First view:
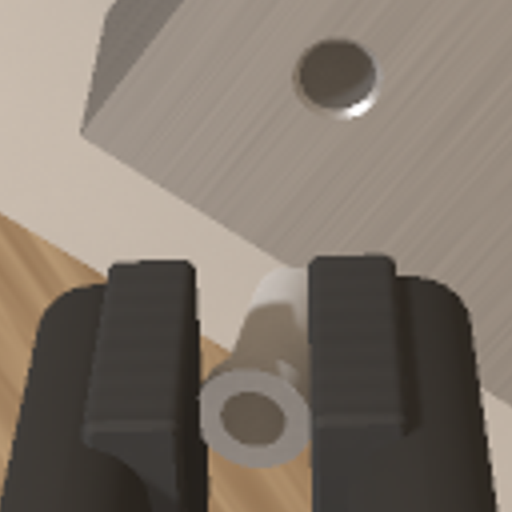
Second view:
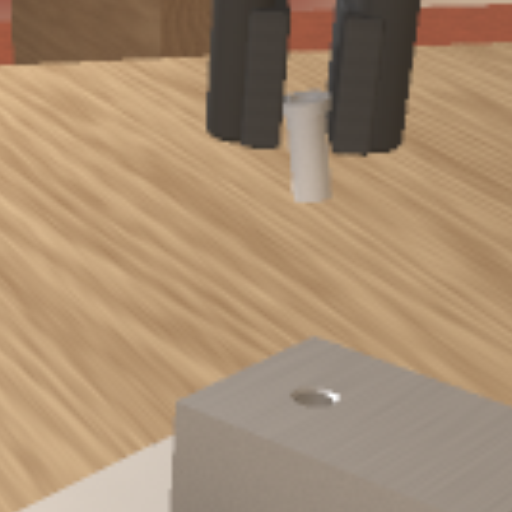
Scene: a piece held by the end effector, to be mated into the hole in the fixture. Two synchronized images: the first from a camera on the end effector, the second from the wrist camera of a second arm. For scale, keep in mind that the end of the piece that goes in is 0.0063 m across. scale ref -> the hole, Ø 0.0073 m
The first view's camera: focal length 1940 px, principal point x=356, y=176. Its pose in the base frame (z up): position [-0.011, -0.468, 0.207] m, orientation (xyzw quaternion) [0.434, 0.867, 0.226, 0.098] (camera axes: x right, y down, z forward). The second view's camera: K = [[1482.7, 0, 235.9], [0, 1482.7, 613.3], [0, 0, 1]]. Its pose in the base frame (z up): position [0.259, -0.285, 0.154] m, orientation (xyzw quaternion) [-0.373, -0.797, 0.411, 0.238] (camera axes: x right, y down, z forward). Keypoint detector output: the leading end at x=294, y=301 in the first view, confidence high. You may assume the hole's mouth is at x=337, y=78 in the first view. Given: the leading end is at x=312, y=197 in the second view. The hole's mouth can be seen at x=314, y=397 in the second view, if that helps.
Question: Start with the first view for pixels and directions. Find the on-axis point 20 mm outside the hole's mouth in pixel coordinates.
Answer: x=342, y=179
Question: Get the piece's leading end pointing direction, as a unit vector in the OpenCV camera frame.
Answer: [0.15, -0.46, 0.87]
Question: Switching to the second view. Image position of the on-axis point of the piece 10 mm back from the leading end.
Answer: x=307, y=136
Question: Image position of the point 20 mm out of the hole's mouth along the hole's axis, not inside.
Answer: x=326, y=291
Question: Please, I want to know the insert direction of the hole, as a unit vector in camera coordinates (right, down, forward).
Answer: [-0.07, 0.83, 0.55]
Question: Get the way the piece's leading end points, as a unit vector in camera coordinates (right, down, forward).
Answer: [0.11, 0.84, 0.54]
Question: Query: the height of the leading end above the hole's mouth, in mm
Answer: 37
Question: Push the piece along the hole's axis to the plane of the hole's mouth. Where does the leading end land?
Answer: x=292, y=399
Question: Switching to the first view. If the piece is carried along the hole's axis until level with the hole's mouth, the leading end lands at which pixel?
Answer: x=295, y=94
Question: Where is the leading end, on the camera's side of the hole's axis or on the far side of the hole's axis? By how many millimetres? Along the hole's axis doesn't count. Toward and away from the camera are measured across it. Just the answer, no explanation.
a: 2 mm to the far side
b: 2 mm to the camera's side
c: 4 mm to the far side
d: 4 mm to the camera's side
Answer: a
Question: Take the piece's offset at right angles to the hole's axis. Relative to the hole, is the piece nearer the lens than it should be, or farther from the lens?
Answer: Farther
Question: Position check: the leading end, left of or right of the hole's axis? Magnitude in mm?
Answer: 4 mm left
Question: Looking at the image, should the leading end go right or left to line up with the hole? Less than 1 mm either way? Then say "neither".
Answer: Right
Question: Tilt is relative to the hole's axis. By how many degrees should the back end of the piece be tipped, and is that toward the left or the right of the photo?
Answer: 10°, toward the right.
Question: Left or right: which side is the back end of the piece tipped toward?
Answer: Left
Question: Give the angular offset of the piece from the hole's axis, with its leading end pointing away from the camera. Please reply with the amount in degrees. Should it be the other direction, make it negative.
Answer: 1
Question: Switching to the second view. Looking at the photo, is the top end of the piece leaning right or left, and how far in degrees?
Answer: Left, 10°
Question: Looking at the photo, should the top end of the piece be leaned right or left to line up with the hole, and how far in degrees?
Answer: Right, 10°
